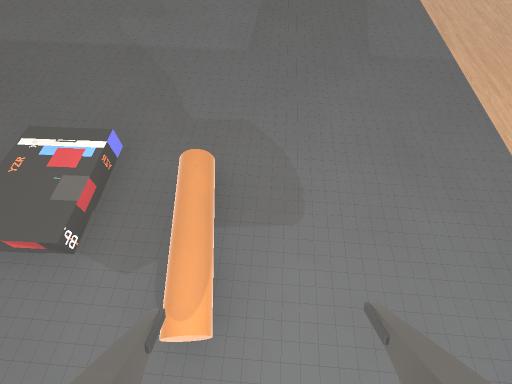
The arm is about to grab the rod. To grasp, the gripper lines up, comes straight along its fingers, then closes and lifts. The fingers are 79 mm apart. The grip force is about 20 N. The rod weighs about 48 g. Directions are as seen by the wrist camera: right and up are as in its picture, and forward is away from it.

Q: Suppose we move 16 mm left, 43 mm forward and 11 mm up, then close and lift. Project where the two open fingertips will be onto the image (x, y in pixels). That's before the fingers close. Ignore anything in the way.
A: (163, 257) and (304, 253)

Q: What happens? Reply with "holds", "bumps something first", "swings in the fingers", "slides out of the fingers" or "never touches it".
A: holds
